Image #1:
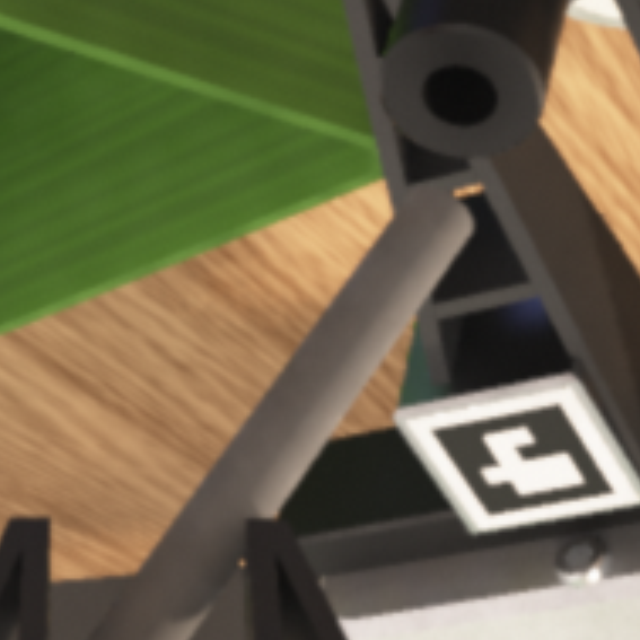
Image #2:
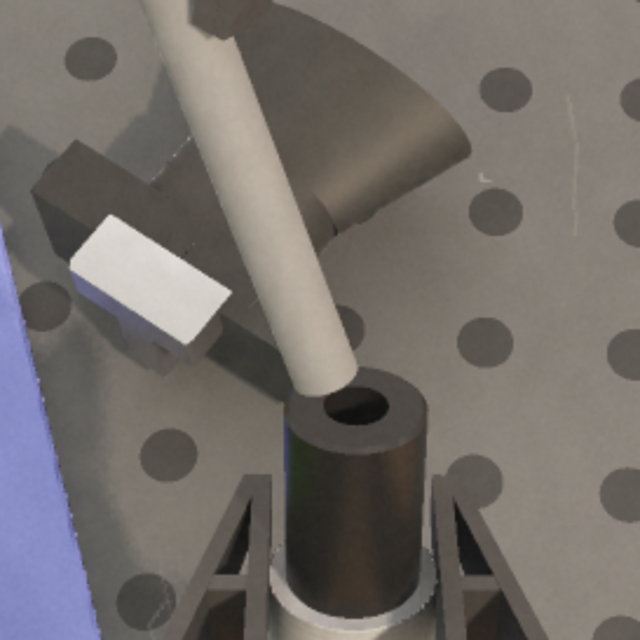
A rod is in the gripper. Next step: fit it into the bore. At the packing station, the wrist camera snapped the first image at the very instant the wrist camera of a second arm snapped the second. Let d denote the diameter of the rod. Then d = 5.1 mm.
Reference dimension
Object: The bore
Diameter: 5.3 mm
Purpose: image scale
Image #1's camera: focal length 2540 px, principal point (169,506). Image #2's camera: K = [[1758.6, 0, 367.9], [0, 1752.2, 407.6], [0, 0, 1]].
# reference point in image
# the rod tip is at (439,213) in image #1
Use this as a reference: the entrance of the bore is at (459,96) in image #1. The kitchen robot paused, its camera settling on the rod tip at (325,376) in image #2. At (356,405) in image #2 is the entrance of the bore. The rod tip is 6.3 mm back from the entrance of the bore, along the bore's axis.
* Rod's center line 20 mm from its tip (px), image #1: (296,416)
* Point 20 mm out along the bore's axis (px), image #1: (405,291)
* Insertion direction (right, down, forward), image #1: [0.25, -0.73, 0.64]
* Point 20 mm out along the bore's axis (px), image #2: (360,188)
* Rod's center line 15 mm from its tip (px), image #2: (261,209)
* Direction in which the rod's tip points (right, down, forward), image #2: [0.30, 0.78, 0.54]
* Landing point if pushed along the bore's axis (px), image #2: (325,441)
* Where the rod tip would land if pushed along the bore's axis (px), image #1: (455,155)

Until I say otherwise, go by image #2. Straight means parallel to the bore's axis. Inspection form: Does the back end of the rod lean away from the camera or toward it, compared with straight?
The back end leans 2° away from the camera.

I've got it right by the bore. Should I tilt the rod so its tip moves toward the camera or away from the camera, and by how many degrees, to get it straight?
Tip away from the camera, 2°

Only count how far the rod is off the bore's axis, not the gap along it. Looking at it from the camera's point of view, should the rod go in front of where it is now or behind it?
behind

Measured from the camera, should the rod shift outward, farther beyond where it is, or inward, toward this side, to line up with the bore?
Outward

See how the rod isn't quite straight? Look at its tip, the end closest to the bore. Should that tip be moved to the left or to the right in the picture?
Left

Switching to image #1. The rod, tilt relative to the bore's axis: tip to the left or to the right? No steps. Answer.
Right
